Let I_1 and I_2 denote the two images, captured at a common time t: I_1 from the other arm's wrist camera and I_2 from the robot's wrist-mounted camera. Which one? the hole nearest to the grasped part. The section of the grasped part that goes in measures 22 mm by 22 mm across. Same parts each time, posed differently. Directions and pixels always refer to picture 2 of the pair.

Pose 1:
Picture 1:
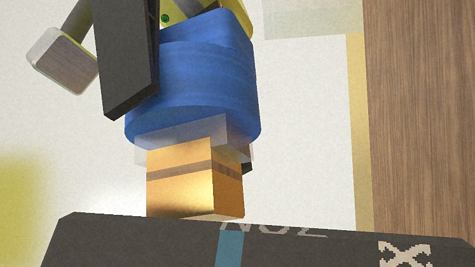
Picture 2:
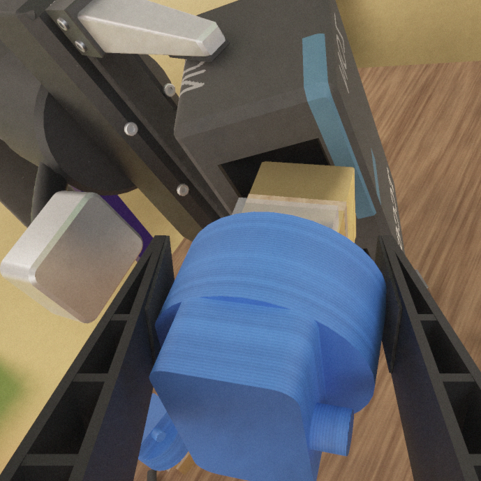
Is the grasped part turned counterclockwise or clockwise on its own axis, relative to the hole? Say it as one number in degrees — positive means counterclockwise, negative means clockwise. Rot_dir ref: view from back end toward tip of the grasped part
-13
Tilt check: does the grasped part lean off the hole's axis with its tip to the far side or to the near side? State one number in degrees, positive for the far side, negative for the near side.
6
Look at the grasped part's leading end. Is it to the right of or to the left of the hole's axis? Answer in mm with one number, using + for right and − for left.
6.6
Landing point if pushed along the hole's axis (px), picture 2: [310, 178]

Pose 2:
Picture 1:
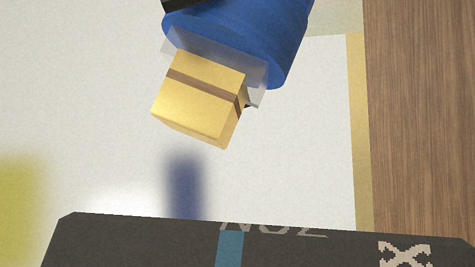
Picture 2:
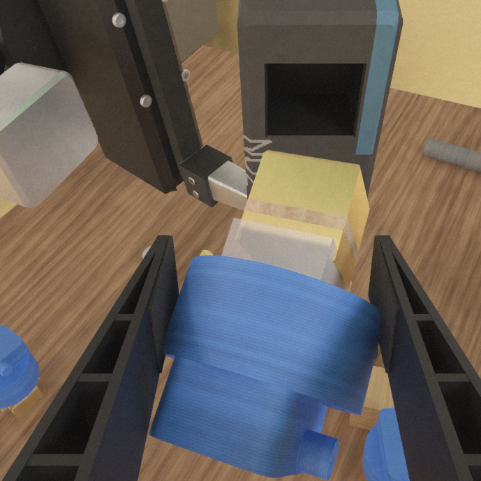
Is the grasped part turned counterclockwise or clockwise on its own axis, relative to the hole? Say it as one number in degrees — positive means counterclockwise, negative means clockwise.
12
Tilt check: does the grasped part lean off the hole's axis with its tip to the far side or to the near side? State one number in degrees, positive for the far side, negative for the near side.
-18
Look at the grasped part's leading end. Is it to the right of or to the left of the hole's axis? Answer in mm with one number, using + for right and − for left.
0.8
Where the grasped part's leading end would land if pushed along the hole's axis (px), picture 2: [314, 85]
